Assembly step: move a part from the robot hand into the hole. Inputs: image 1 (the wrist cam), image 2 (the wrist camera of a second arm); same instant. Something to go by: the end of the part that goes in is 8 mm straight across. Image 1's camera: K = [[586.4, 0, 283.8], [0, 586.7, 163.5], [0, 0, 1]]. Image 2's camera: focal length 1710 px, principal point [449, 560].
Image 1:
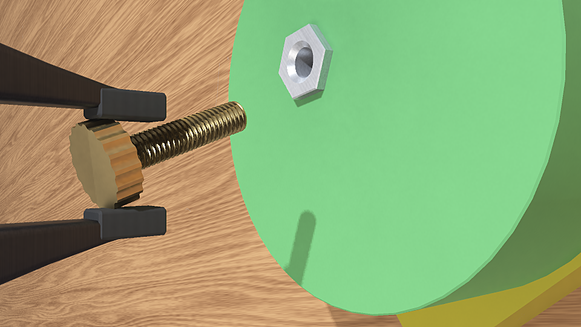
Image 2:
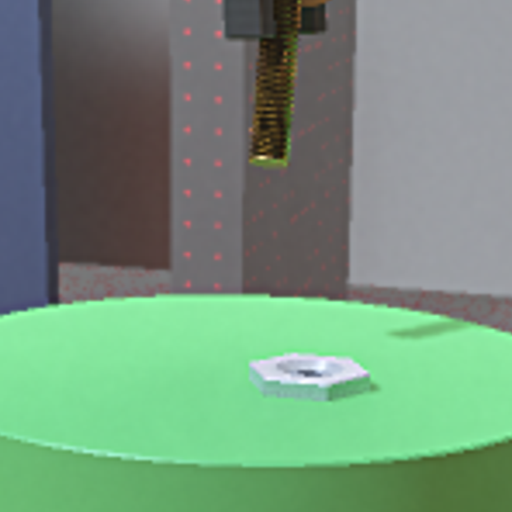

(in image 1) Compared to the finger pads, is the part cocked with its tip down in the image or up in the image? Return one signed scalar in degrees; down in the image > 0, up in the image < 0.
-19
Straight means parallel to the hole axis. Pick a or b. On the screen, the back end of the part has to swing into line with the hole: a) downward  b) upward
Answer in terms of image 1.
b
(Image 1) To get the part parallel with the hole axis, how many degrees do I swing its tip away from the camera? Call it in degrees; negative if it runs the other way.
-8
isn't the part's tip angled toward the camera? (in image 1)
no
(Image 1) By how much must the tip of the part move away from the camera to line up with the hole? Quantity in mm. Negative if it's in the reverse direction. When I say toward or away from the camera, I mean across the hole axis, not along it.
21
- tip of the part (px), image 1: [237, 115]
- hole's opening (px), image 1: [299, 62]
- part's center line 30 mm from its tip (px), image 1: [131, 154]
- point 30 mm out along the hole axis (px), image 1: [214, 50]
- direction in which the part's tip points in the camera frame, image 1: [0.71, -0.33, 0.63]
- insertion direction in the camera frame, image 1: [0.80, 0.00, 0.60]
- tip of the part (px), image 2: [269, 164]
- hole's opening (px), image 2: [309, 367]
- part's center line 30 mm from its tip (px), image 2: [281, 8]
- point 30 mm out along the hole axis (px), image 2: [313, 206]
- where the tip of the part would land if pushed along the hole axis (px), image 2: [266, 335]
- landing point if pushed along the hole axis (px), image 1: [339, 121]
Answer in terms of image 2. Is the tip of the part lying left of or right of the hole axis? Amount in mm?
left, 8 mm
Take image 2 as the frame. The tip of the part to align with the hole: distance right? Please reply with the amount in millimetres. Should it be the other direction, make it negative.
8
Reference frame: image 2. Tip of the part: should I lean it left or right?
Right.
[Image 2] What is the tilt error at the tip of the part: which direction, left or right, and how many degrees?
Left, 3°
